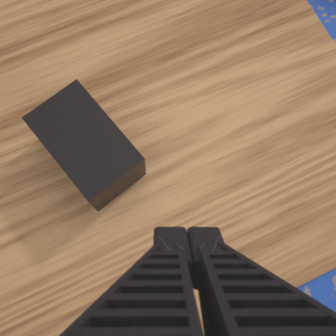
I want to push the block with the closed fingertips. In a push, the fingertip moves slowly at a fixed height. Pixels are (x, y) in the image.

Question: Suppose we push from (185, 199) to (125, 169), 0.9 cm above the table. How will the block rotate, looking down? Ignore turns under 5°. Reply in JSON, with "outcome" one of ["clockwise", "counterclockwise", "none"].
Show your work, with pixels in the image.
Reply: In the image, it goes mostly left.
The center of mass is at (87, 147). Projected to the push's height, it's at (90, 151).
The push's line passes through the center of mass.
Pushing left, through the center of mass, slides it with almost no turn.
Answer: {"outcome": "none"}
